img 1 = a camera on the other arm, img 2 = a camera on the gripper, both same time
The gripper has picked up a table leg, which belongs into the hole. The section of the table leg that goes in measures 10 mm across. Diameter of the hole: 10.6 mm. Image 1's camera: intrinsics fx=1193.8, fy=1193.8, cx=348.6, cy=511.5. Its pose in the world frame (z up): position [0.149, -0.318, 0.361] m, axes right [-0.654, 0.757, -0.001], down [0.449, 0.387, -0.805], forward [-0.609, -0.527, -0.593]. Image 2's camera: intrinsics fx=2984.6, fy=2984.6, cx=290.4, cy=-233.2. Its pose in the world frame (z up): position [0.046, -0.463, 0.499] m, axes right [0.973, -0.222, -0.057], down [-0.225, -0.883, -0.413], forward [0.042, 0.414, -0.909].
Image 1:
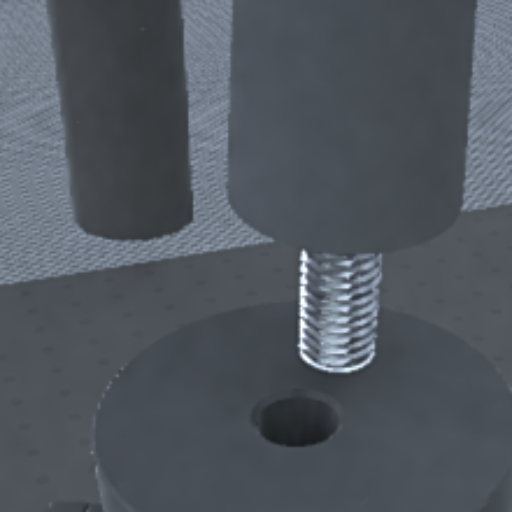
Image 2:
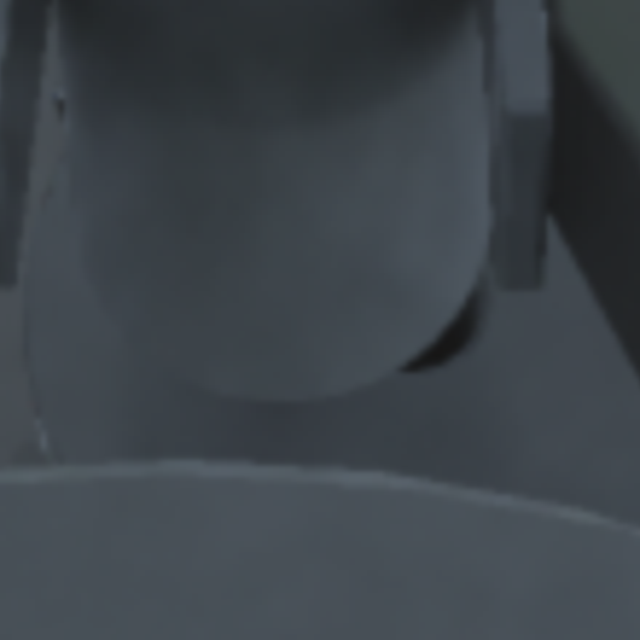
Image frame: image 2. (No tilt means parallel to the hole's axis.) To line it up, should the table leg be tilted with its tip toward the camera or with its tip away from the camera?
Tilt it 3° with its tip away from the camera.
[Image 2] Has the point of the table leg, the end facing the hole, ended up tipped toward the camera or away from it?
Toward the camera
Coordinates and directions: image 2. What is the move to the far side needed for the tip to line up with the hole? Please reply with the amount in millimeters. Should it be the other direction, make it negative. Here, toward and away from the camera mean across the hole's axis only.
4.3
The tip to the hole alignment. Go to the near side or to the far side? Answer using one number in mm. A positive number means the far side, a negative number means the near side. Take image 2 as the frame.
4.3
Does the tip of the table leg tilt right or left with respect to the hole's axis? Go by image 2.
right
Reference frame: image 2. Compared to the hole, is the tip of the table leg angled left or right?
Right.
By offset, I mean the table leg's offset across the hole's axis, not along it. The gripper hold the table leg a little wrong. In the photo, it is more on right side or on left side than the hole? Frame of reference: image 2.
Left side
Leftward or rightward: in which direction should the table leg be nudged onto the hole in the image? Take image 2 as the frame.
Rightward
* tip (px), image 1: x=337, y=352
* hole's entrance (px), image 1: x=297, y=417
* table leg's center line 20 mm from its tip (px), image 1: x=344, y=215
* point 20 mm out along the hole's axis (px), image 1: x=292, y=280
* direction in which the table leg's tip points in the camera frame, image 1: [-0.05, 0.72, 0.69]
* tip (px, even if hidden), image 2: x=289, y=328
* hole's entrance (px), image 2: x=409, y=299
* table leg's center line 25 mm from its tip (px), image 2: x=281, y=188
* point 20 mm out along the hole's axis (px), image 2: x=420, y=203
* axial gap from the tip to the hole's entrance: 4.2 mm
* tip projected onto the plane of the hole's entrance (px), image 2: x=289, y=347
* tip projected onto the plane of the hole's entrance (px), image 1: x=337, y=379
